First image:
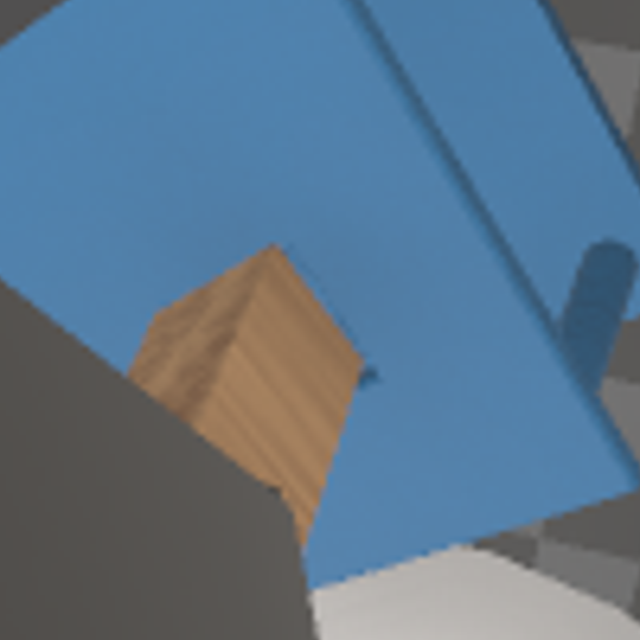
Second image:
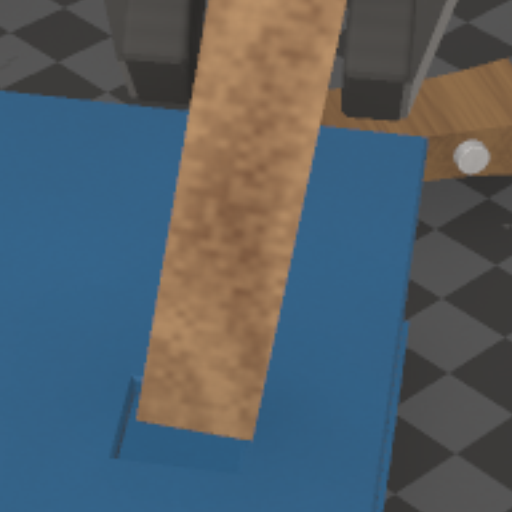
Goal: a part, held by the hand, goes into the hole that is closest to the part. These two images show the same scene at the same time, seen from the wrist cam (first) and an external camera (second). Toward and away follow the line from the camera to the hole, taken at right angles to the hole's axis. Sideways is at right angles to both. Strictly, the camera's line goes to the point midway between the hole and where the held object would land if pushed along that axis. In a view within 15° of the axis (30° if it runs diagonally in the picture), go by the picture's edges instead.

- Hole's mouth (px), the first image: [271, 343]
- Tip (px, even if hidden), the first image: [261, 332]
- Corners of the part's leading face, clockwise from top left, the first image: [171, 311], [275, 250], [351, 353], [248, 408]
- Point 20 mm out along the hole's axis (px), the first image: [186, 503]
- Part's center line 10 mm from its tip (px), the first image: [232, 404]
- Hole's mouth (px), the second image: [184, 423]
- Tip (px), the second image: [199, 397]
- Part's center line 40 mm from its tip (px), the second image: [262, 67]
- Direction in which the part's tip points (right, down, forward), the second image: [-0.14, 0.76, 0.64]
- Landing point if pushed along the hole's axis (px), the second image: [198, 412]
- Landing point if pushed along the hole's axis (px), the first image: [268, 318]
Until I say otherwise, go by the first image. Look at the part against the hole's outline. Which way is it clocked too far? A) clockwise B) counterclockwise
B
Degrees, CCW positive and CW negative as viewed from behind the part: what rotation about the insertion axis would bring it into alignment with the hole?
-2.8°
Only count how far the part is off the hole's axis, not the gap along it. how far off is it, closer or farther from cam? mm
closer, 2.0 mm
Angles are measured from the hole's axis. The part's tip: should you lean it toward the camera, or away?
toward
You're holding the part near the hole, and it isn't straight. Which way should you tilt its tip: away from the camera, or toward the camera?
toward
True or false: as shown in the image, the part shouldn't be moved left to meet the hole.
True
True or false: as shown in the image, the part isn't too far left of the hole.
False
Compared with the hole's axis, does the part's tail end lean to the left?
No
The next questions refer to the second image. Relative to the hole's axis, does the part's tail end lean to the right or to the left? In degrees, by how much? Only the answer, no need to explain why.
Right, 6.5°
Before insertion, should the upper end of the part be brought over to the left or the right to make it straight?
left
